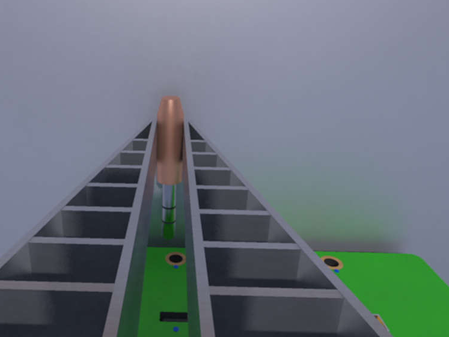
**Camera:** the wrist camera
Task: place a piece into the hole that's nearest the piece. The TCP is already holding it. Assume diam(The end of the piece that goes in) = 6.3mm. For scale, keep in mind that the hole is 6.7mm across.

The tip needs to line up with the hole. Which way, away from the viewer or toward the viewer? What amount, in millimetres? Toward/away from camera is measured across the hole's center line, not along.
toward, 2.4 mm
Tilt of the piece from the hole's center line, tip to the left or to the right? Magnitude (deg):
0°
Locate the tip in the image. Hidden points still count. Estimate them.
(168, 237)
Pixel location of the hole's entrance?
(175, 258)
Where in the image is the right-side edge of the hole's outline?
(182, 258)
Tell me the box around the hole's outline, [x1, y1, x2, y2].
[168, 254, 182, 263]
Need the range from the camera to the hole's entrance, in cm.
19.2 cm
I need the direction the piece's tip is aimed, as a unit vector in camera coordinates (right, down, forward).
[-0.01, 0.94, 0.34]
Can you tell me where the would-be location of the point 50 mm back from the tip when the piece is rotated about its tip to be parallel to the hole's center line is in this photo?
(170, 137)
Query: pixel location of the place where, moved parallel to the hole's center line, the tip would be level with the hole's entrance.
(168, 255)
